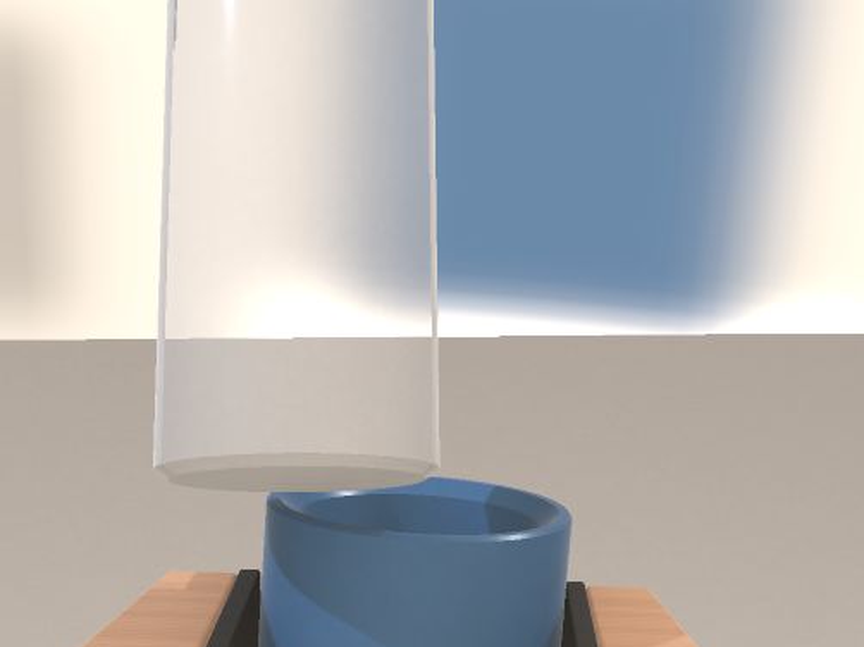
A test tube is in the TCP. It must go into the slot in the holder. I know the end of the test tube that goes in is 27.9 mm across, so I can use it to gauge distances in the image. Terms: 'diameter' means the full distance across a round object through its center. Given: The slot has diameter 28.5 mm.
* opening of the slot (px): [422, 501]
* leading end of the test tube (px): [300, 480]
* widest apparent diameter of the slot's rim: 244 px
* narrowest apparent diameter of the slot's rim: 49 px
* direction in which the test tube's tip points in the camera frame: [0.03, 0.99, -0.16]
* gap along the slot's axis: 4.7 mm
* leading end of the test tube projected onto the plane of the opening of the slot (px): [297, 526]
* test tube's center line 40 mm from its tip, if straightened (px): [325, 72]
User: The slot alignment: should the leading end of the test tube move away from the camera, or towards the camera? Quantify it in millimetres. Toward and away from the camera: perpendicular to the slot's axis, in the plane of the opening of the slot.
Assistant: away, 15.8 mm
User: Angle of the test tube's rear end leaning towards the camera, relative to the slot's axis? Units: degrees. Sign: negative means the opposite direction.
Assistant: -17
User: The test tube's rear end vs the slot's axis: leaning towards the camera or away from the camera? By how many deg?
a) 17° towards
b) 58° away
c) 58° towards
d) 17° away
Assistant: d
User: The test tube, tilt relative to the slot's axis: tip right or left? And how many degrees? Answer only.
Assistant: right, 4°
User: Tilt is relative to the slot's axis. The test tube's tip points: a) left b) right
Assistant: b
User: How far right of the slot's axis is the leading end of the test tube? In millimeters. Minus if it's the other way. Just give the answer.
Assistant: -13.1
